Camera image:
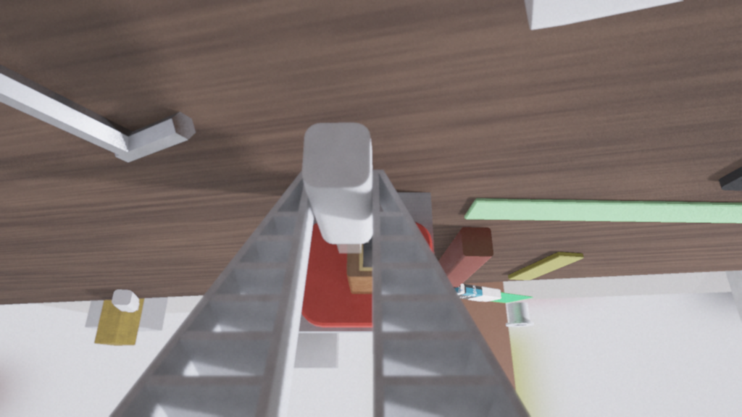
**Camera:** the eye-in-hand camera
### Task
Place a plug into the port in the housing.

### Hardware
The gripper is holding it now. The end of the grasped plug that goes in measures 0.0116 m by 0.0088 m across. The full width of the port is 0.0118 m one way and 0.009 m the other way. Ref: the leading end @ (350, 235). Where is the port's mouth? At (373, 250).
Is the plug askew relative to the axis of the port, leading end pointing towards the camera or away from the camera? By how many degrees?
0 degrees
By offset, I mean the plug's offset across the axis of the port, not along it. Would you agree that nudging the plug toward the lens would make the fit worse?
No
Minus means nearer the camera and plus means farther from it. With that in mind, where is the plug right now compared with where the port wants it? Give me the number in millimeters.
+2 mm
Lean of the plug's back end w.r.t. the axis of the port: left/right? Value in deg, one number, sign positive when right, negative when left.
-1
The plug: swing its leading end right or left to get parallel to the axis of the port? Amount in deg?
left, 1 degree
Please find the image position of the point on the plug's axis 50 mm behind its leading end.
(337, 156)
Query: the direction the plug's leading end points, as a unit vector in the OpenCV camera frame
[0.01, 0.38, 0.93]
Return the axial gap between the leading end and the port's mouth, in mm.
11 mm
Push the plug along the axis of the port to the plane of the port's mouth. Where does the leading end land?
(352, 246)
